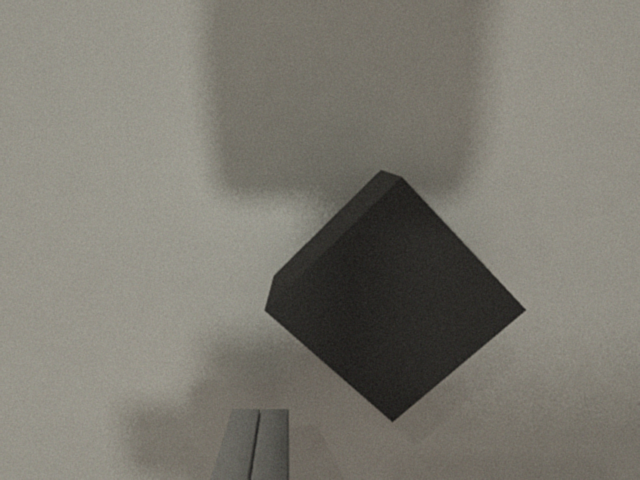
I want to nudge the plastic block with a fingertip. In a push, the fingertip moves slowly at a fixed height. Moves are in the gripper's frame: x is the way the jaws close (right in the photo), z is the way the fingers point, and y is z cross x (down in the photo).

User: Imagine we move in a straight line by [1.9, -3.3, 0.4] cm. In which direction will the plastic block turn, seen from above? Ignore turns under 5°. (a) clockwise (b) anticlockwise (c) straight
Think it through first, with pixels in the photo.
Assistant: The push goes from [261, 428] to [349, 299].
In the photo, it goes mostly up.
The center of mass is at [386, 290].
The push's line passes left of the center of mass.
Pushing up, left of the center of mass, turns it clockwise.
Answer: a

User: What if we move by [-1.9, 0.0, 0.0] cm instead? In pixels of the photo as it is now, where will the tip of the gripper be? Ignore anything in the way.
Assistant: [179, 427]
